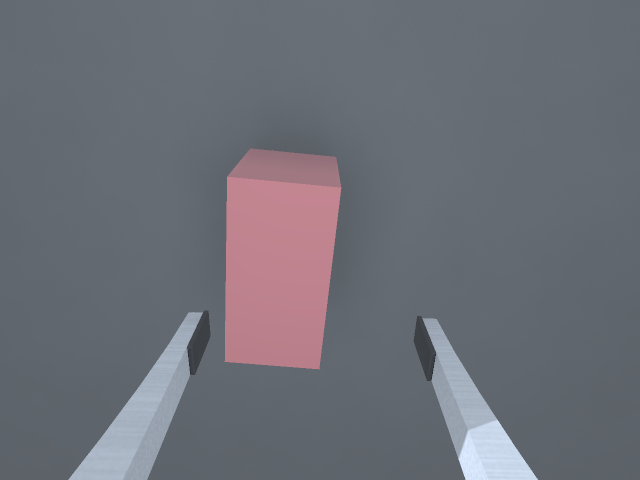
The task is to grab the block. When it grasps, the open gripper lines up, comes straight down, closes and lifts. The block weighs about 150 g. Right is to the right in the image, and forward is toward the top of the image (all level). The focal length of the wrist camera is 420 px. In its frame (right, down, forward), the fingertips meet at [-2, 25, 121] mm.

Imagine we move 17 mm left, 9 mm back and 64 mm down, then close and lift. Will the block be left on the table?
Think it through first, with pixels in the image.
Open fingertips: [209, 256] and [344, 260]
Their height above the table: 28 mm
Way in: clear.
The fingers overlap it by 24 mm from their tips.
Width at the pads: 39 mm
Once gripped, the pads press on it head-on.
Weight: about 150 g
Center of mass: [283, 254], 2 mm horizontally from the middle of where it's gripped
The pads can hold that.
Answer: No

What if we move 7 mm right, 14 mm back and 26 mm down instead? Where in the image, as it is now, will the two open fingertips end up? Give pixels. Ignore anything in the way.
[251, 316] and [416, 320]

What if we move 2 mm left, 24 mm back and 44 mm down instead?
[236, 310] and [381, 314]

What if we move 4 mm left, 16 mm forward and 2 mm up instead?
[185, 277] and [406, 283]

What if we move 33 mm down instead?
[233, 270] and [397, 275]

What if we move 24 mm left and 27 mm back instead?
[143, 397] and [332, 402]

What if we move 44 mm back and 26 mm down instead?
[237, 379] and [391, 383]

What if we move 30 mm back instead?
[219, 405] and [406, 409]
